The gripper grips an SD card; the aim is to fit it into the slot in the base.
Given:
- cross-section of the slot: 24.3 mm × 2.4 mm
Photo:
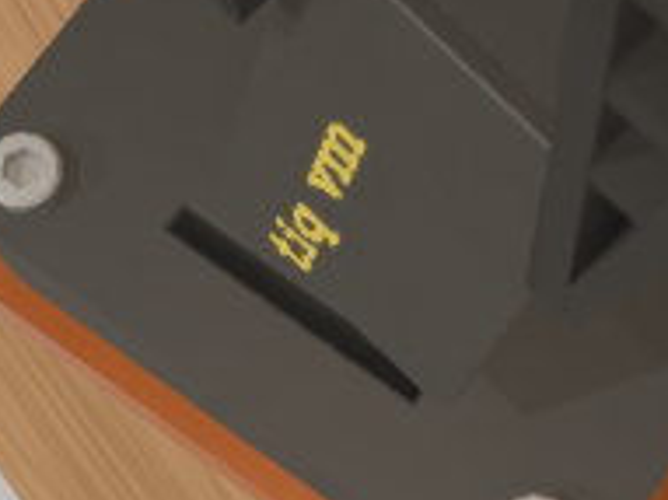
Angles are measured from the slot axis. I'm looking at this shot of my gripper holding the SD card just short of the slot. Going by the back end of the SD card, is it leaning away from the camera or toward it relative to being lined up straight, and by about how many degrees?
Away from the camera, 8°
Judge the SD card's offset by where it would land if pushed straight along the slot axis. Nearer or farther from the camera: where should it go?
farther
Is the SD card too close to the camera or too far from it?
Too close
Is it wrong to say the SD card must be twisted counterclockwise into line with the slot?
No
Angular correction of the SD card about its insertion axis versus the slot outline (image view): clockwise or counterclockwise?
counterclockwise
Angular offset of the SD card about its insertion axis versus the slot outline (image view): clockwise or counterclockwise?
clockwise
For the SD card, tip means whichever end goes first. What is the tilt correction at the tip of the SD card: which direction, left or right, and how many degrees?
Right, 18°
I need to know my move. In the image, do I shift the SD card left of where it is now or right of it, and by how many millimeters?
Left of it, 3.1 mm
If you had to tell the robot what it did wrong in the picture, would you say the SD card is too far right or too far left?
I'd say it's too far right.
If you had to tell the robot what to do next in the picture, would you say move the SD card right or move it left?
I'd say move it left.
